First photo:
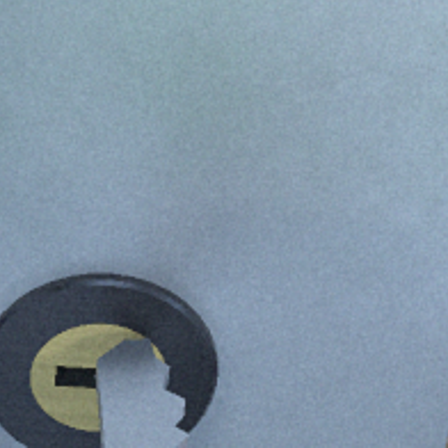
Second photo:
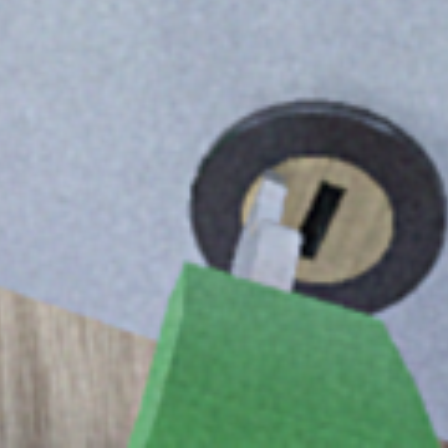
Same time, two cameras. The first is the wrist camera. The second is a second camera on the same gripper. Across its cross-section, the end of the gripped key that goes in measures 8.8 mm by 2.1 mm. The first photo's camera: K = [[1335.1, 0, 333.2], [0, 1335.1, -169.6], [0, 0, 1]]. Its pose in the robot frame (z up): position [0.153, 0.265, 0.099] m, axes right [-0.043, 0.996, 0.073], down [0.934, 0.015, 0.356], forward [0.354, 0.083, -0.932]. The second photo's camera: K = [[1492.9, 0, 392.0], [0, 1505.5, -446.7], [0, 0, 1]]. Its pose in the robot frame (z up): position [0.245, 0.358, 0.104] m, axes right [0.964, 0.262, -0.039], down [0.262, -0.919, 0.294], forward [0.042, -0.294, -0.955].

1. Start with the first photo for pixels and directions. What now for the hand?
Tilt the gripped key's rear end 8 degrees left and 5 degrees away from the camera, pivoting on its tip. Shift the gripped key 0.004 m left and 0.006 m away from the camera. Then push it straight in.
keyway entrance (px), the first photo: (99, 378)
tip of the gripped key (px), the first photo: (136, 347)
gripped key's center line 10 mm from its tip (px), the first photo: (144, 413)
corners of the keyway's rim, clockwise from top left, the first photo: (56, 365), (144, 371), (141, 391), (54, 385)
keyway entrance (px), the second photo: (317, 220)
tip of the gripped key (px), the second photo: (271, 184)
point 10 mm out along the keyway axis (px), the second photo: (308, 299)
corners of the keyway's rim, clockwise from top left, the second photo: (321, 178), (347, 188), (314, 261), (287, 252)
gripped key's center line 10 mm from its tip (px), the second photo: (256, 245)
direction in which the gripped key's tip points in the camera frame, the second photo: [0.06, -0.13, 0.99]
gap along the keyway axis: 0.002 m
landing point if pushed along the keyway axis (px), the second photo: (273, 173)
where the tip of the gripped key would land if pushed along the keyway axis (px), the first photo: (137, 337)
